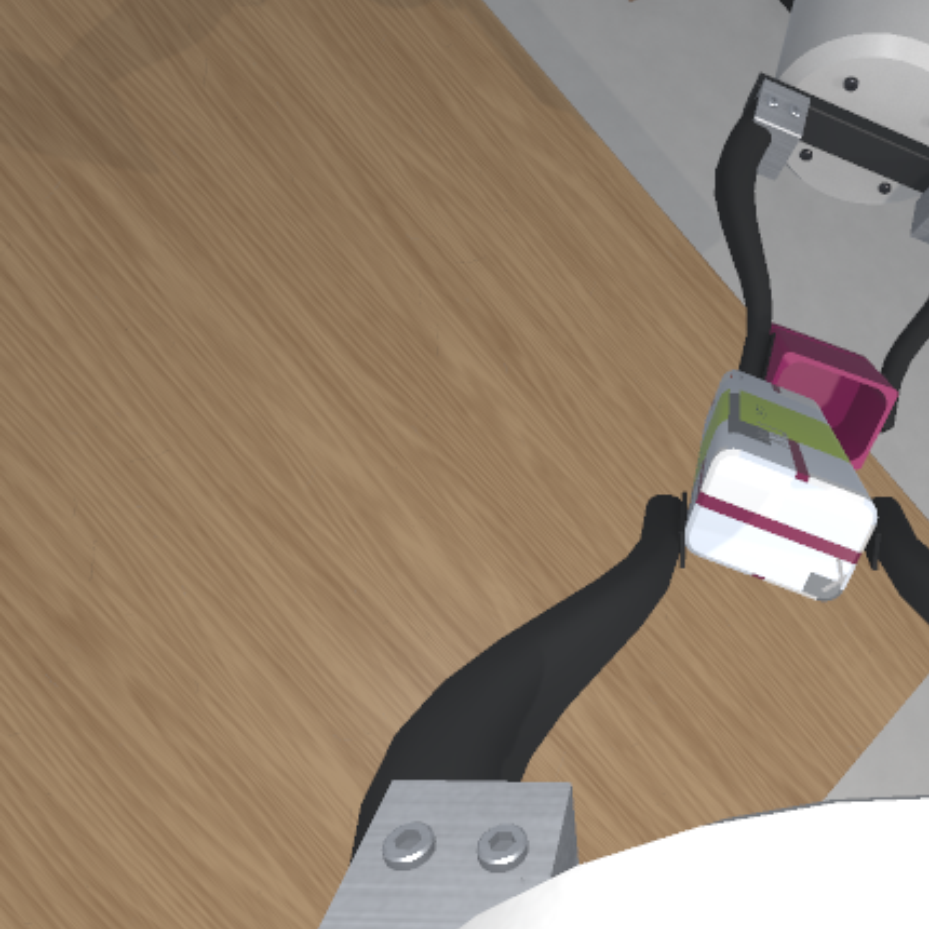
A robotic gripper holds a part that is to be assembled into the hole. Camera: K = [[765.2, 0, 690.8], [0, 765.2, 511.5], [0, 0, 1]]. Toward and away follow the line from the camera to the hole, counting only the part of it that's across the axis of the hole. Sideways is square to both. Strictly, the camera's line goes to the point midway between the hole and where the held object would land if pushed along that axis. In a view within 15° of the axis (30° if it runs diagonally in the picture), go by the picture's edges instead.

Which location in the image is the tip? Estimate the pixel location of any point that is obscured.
[761, 416]

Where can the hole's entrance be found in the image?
[824, 413]

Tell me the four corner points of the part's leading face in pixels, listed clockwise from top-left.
[728, 369], [818, 404], [793, 462], [705, 428]

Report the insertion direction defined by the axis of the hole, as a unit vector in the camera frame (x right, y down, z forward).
[-0.05, -0.46, 0.89]

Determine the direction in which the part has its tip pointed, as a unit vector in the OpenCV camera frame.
[0.06, -0.31, 0.95]

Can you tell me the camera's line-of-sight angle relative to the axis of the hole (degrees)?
23.7 deg

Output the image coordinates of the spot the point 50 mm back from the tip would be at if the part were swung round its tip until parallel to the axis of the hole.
[788, 486]

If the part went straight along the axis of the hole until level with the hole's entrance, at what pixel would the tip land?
[760, 413]

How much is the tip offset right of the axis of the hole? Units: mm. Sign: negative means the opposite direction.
-18

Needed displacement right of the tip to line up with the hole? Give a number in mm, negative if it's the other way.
18

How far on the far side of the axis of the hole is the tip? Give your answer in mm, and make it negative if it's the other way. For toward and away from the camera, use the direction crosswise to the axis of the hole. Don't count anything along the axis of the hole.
-10

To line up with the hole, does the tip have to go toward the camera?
no

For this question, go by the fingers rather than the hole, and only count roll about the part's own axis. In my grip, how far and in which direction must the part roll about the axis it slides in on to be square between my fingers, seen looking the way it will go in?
20.6° counterclockwise

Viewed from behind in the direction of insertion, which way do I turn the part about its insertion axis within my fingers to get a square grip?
Anticlockwise

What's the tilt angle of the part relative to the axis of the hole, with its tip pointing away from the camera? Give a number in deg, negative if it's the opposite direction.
10.9

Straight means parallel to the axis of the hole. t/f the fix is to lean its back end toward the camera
false

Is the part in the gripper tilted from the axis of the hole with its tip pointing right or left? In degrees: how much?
right, 1.2 deg
